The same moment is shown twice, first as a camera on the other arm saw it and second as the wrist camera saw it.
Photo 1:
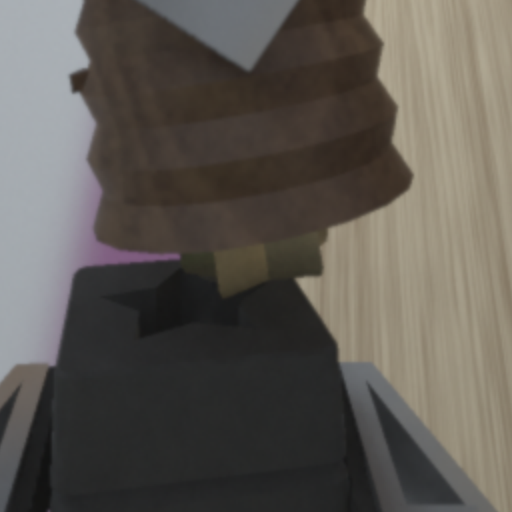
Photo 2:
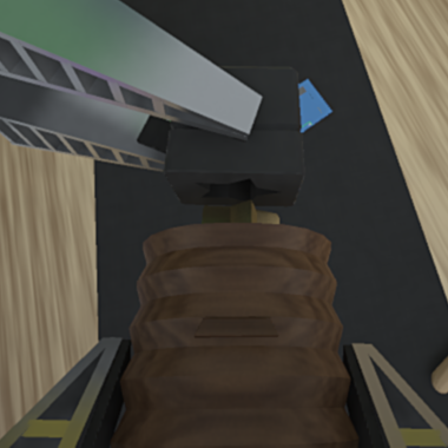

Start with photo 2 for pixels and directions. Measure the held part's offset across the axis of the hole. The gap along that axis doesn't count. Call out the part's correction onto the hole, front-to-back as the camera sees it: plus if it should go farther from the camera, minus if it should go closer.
-10 mm
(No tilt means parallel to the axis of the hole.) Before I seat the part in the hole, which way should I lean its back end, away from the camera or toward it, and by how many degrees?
Away from the camera, by 7 degrees.
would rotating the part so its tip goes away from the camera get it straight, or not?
no
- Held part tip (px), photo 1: (261,264)
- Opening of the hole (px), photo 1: (187,300)
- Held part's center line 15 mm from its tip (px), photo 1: (241,143)
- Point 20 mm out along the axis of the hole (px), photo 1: (184,132)
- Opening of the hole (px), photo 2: (235,191)
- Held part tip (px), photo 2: (237,213)
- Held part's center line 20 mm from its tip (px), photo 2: (236,303)
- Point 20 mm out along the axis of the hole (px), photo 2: (232,285)
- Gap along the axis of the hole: 3 mm
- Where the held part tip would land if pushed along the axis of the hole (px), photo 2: (238,201)
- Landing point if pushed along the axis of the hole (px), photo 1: (262,292)
